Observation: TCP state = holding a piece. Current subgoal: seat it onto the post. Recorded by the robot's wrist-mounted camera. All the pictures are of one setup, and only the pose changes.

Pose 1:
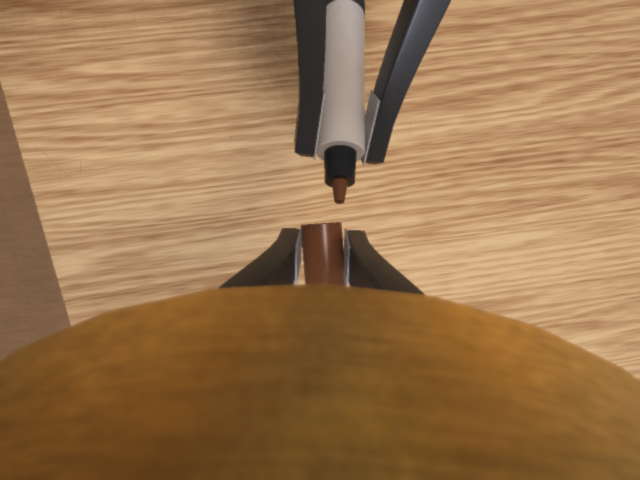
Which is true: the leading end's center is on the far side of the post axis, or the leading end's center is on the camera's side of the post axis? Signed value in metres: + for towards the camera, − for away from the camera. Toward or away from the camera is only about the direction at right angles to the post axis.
-0.014
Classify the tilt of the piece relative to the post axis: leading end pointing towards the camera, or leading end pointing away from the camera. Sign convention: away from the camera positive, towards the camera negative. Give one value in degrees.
-19
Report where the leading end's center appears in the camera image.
(321, 223)
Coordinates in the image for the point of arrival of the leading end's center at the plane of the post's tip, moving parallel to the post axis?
(321, 214)
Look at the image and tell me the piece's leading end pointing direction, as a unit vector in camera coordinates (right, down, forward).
[-0.07, -1.00, -0.04]

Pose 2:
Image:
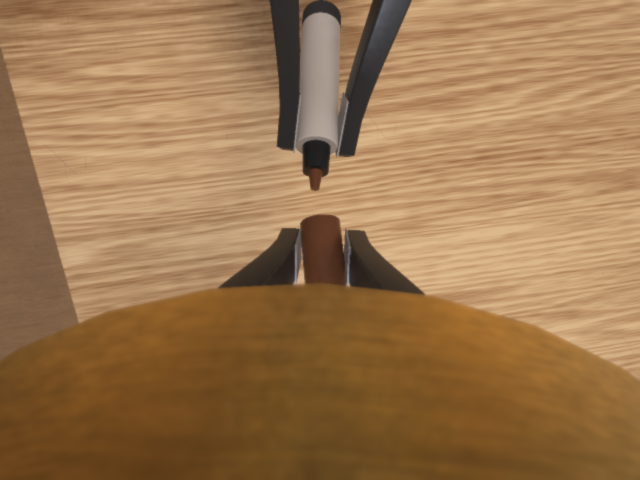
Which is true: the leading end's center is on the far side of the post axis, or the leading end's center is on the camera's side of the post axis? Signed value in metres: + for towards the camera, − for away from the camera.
0.002
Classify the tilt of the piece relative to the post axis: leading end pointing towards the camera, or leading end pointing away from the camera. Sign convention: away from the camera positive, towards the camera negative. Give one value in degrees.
3
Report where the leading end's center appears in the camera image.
(319, 222)
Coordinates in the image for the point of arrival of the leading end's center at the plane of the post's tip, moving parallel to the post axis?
(321, 187)
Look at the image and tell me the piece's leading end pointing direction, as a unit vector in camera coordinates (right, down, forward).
[-0.09, -0.94, 0.33]

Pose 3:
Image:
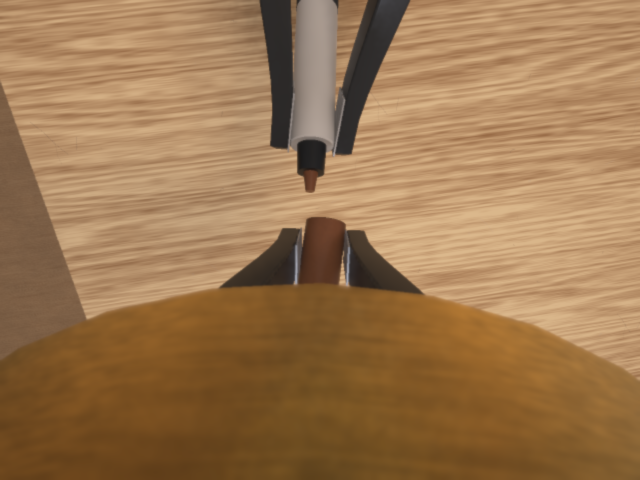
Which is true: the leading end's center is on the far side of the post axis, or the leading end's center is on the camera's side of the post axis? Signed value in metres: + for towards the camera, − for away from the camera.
0.000
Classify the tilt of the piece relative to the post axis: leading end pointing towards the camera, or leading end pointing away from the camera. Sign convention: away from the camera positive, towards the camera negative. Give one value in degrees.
0
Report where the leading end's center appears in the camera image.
(326, 222)
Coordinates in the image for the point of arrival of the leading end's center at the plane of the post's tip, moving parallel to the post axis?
(327, 192)
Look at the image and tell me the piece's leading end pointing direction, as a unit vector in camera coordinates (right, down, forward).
[0.13, -0.97, 0.20]

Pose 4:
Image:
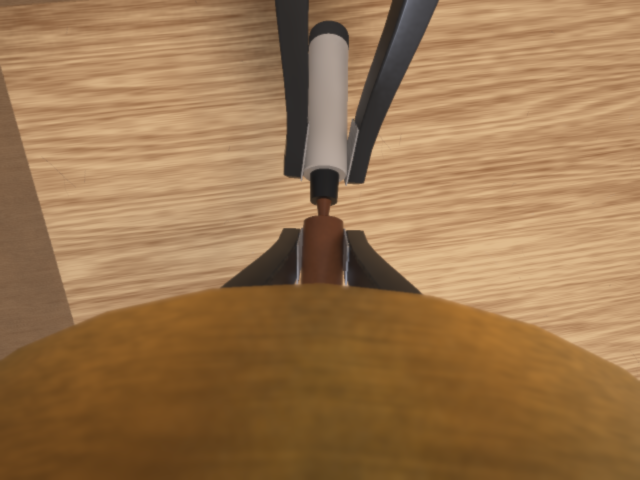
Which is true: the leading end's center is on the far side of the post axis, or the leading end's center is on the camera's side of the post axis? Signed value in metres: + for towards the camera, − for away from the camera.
0.000
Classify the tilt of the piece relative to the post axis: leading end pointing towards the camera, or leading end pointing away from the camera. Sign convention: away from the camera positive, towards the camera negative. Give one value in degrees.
0
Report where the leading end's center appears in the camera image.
(323, 222)
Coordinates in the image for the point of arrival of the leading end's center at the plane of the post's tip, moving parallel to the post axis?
(323, 219)
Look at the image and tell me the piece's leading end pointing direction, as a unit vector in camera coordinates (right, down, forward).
[0.03, -0.96, 0.29]

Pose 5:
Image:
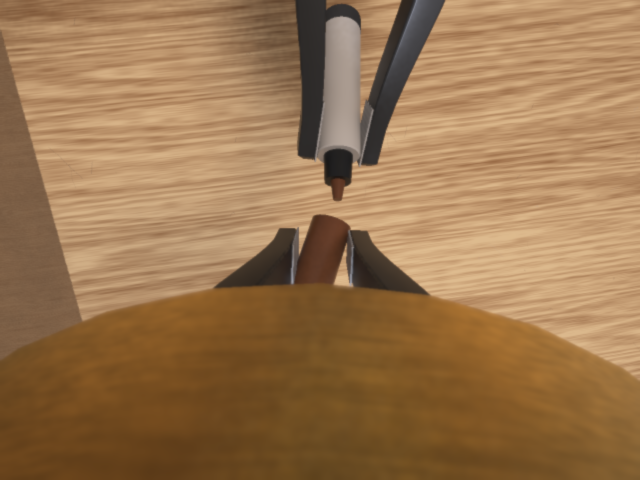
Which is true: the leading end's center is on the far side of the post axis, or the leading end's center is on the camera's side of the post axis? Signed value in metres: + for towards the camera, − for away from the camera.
-0.001
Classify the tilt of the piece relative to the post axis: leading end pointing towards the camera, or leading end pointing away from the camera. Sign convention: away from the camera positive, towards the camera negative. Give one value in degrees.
1
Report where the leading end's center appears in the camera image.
(331, 223)
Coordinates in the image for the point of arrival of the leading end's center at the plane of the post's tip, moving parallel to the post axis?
(332, 200)
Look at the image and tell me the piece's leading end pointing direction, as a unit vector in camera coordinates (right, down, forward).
[0.30, -0.91, 0.28]

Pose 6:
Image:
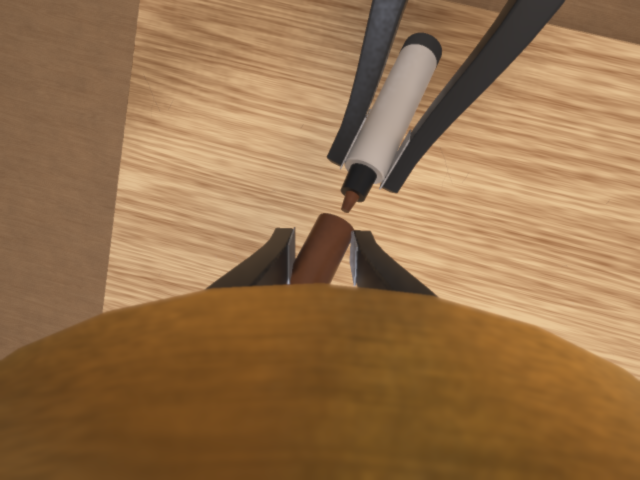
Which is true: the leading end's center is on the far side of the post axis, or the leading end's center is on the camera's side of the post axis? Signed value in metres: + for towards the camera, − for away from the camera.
0.002
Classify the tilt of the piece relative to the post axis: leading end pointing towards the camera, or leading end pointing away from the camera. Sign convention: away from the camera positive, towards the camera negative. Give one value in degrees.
4
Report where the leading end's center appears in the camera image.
(336, 224)
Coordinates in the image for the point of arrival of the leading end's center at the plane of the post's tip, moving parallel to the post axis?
(344, 208)
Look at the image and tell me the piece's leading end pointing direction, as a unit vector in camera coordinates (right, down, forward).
[0.43, -0.84, 0.33]

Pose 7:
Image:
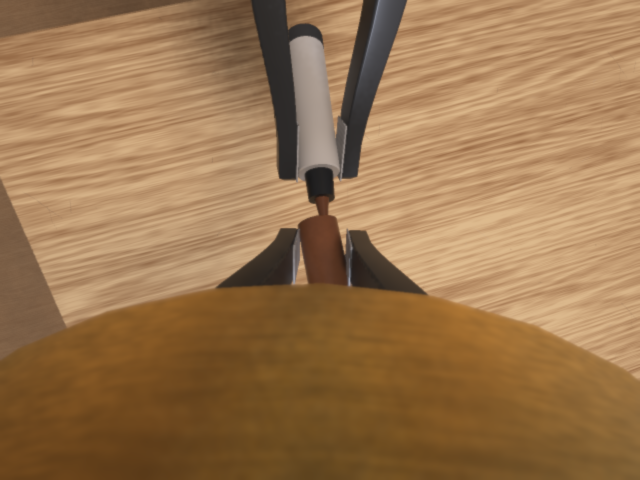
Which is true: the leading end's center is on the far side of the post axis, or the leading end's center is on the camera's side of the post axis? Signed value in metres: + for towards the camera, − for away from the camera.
0.004
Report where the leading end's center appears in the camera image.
(317, 222)
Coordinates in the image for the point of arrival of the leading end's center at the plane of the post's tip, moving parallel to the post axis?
(316, 214)
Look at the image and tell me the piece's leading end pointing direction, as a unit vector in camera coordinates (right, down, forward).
[-0.19, -0.94, 0.28]

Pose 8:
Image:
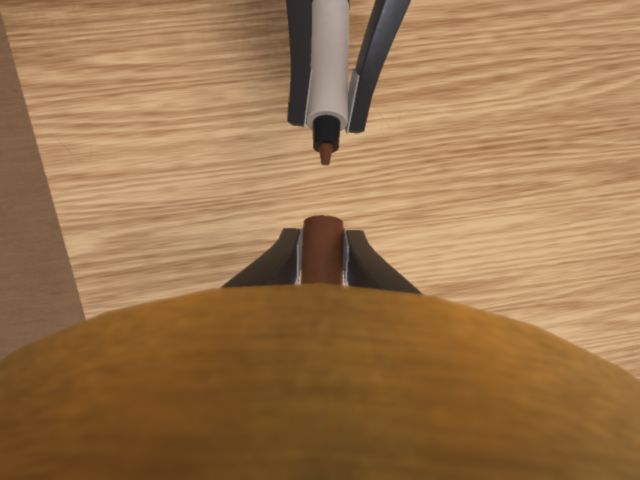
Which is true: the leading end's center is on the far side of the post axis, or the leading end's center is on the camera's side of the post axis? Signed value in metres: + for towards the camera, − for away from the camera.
0.000
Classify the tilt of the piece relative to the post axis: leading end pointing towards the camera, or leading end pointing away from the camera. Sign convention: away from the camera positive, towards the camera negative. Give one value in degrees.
0
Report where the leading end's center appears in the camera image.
(323, 222)
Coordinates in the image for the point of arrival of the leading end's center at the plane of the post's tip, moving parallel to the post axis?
(325, 163)
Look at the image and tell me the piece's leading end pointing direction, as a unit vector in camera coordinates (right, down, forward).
[0.03, -0.96, 0.29]
